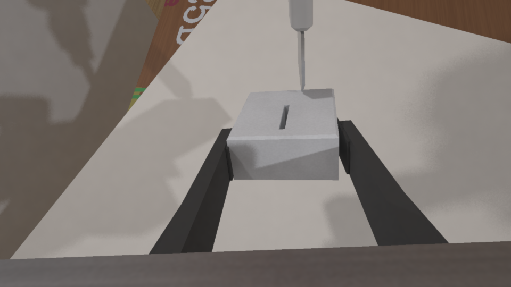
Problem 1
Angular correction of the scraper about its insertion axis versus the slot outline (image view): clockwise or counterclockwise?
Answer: clockwise
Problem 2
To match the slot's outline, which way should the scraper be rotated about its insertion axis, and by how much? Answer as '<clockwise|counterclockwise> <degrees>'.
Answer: clockwise 7
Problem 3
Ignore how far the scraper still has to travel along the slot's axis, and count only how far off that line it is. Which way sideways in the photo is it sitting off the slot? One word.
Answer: right
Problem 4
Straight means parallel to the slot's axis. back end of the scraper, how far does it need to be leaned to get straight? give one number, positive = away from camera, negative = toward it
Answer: +9°
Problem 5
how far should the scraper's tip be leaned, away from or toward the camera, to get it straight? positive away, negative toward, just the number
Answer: -9°
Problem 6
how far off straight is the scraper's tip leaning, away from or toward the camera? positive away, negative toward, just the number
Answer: +9°
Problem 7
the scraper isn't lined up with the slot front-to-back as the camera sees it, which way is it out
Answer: back, away from the camera
